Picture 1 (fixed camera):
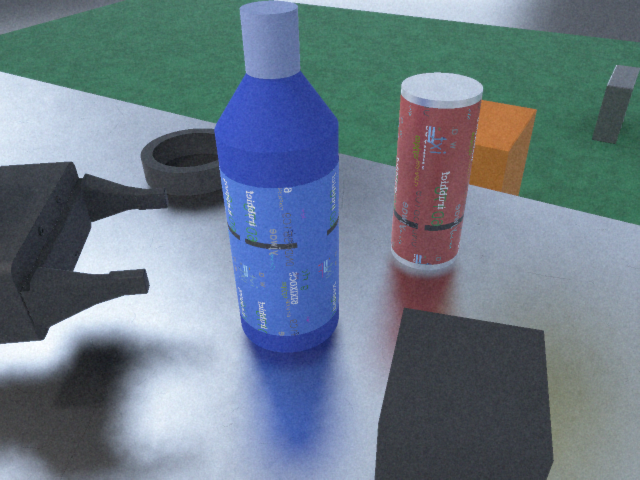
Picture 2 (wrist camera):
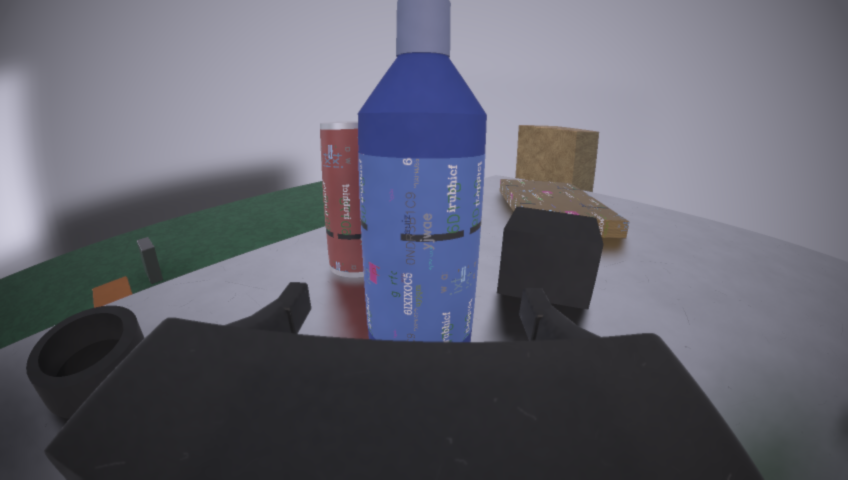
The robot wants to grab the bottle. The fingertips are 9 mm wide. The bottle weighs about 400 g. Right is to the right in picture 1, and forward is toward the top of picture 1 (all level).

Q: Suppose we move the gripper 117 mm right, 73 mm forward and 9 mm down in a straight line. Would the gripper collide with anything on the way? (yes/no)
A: yes
